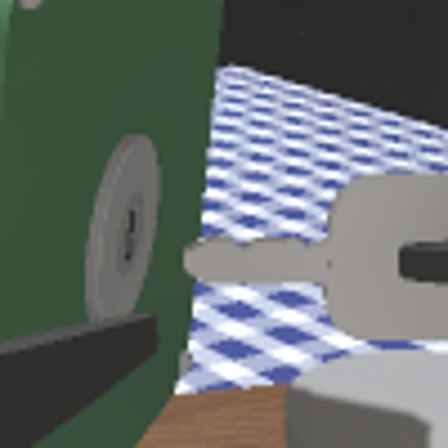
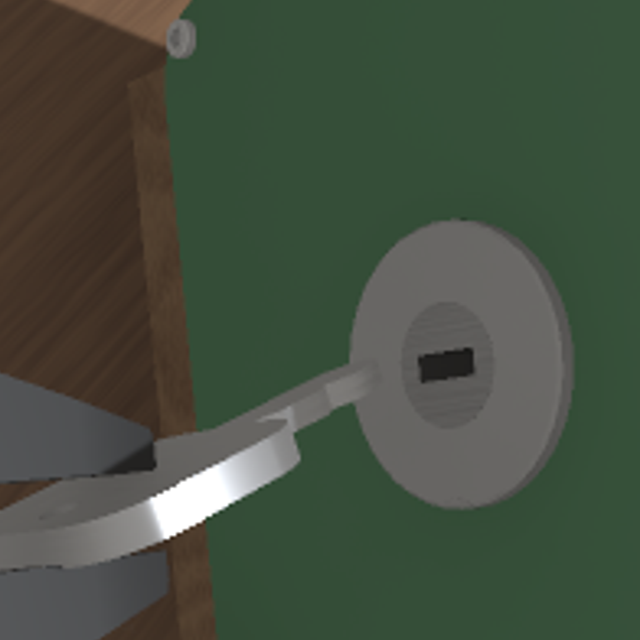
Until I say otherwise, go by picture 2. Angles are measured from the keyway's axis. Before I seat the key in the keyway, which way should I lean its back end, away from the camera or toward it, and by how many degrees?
Away from the camera, by 5 degrees.
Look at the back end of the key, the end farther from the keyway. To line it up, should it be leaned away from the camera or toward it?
Away
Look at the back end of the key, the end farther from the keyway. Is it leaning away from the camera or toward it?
Toward it
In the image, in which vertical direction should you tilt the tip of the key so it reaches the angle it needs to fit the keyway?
Down
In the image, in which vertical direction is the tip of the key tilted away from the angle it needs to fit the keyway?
Up
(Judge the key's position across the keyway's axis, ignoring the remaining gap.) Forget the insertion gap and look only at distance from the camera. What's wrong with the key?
Too far from the camera.
